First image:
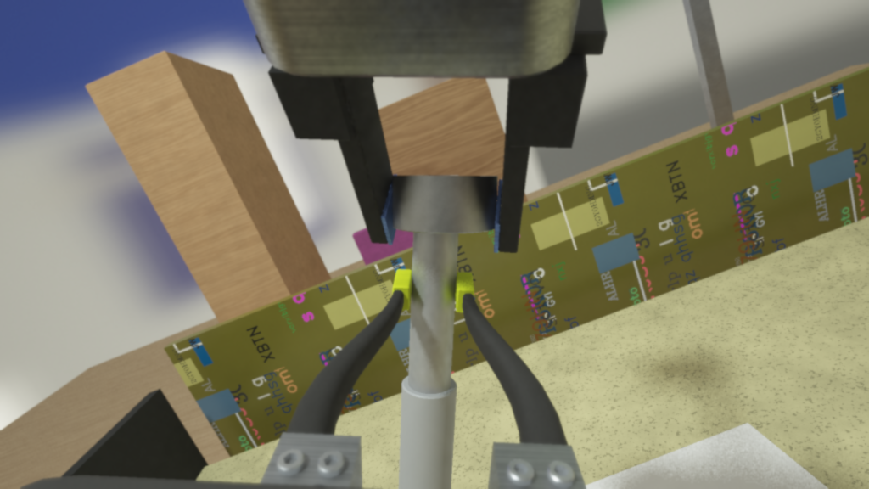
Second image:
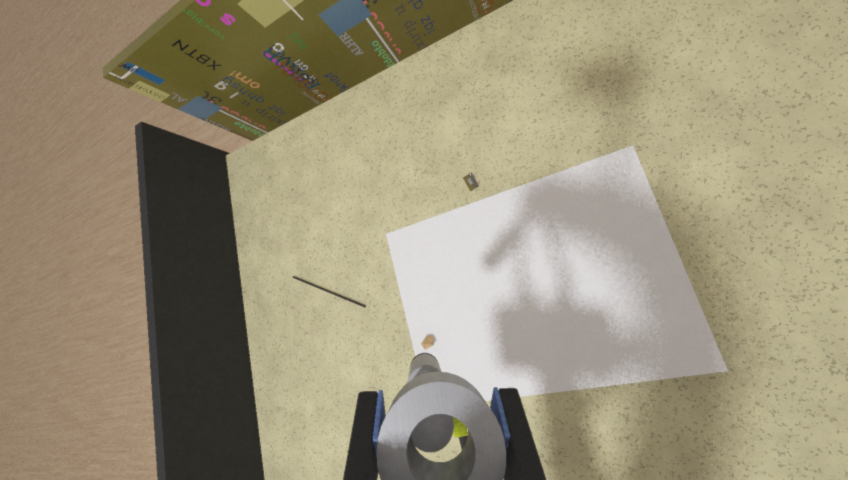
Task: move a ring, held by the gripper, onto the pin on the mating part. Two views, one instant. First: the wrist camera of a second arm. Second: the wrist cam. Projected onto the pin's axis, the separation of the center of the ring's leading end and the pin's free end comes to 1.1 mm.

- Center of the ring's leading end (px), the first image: (444, 226)
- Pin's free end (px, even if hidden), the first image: (436, 228)
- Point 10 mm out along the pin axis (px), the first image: (437, 203)
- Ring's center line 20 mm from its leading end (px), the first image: (444, 176)
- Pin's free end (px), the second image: (430, 425)
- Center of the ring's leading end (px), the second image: (439, 429)
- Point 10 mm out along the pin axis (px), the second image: (431, 435)
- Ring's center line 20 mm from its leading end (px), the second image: (441, 451)
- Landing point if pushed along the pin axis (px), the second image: (439, 428)
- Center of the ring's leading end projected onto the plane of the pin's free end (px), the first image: (444, 229)
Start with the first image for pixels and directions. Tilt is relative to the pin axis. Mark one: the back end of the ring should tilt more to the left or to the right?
right
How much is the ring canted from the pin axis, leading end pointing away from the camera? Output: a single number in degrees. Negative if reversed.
-1
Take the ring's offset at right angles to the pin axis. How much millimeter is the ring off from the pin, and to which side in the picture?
3.2 mm to the right
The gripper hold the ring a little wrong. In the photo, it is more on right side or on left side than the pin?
Right side
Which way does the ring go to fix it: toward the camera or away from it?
Away from the camera, 1.4 mm.
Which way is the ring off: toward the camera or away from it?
Toward the camera, 1.4 mm.
